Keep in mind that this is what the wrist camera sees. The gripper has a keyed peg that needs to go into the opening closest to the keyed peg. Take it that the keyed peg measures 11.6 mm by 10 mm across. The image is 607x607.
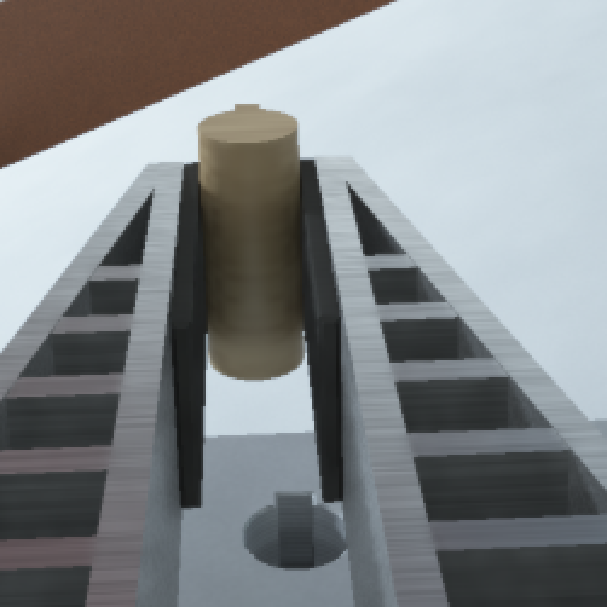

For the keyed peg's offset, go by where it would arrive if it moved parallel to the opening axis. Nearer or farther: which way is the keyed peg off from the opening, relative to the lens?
Farther

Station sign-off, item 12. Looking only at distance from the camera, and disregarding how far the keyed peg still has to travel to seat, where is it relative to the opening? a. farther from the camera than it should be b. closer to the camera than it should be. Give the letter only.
a

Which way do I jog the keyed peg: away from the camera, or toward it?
toward

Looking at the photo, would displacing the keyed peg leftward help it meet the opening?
No
